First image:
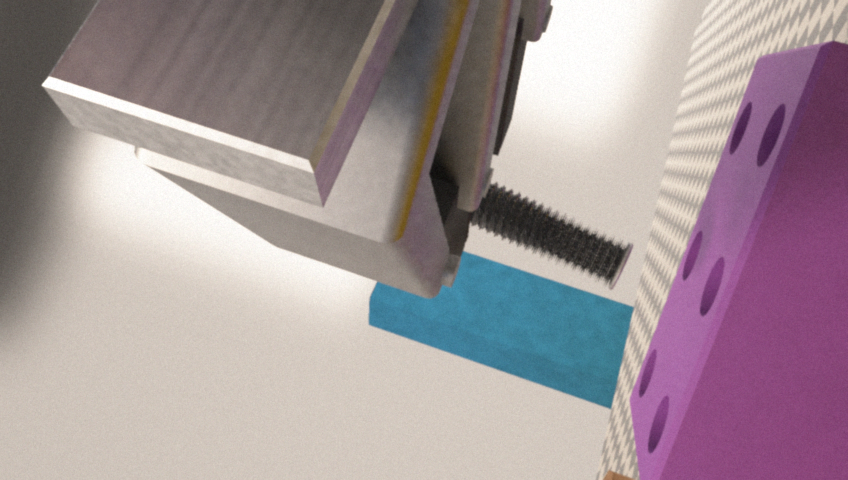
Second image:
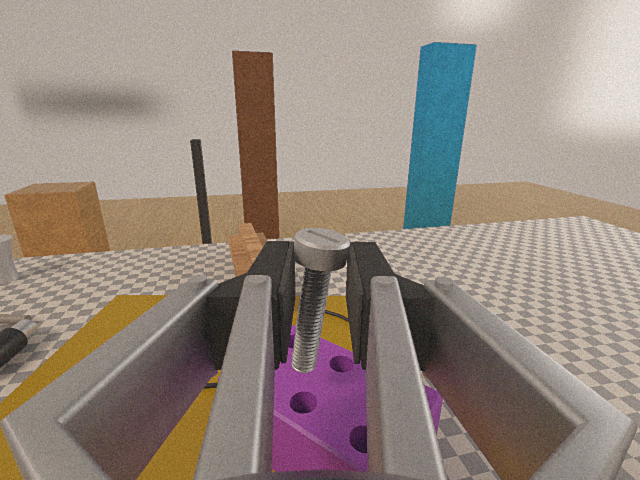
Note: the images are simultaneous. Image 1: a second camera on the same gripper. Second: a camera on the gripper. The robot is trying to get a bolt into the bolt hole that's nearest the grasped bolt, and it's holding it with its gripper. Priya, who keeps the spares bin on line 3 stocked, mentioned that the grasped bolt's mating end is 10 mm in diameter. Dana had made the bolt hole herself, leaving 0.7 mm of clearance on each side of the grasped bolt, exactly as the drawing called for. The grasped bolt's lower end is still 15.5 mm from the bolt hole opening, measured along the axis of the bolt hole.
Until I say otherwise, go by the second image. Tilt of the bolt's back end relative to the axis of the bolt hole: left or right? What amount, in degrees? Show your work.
Tip at (303, 364)
50 mm back along its center line: (320, 249)
If it were straight, that would be at (302, 247)
The difference has a component of 18.8 px right
At about 2.89 px/mm, that's 18.8 / 2.89 = 6.5 mm
Its back end leans asin(6.5 / 50) = 7° that way, so its tip points left
So: 7 deg right

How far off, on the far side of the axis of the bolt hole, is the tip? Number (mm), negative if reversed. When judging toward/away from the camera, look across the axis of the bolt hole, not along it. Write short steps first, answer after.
The second image: tip at (303, 364), bolt hole at (303, 402)
The first image: tip at (622, 267), bolt hole at (711, 286)
Let g be the gap along the axis, d the offset away from the second image's camera, and s the offset to the right in the second image
s ≈ 0.1 mm
In the second image it looks 13.4 mm out along the axis: 0.7 g + 0.72 d = 13.4
In the first image it looks 15.9 mm out along the axis: 0.98 g + 0.18 d + 0.1 s = 15.9
Solving: g = 15.6 mm, d = 3.5 mm
So: 3.5
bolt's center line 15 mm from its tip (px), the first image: (548, 233)
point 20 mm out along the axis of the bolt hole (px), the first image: (603, 251)
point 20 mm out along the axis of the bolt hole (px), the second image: (303, 361)
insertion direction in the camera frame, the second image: [-0.01, 0.94, 0.35]
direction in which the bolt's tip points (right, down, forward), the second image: [-0.14, 0.93, 0.35]
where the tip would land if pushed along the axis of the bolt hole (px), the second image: (303, 395)
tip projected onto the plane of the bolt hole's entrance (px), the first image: (705, 293)
